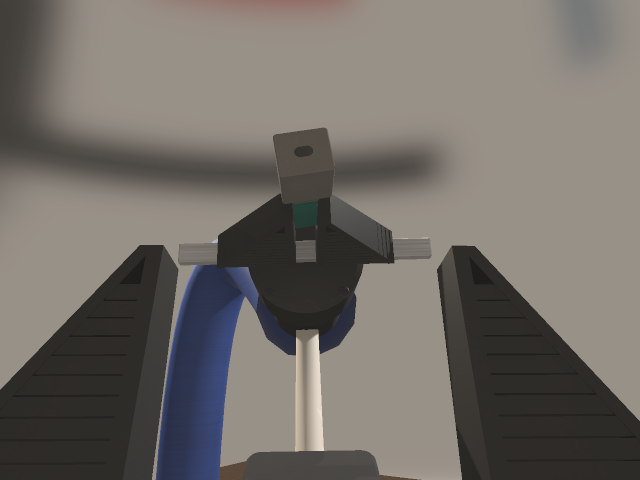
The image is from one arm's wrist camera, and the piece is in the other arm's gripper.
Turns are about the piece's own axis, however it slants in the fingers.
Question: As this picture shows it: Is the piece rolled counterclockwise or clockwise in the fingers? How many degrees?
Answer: counterclockwise, 8 degrees
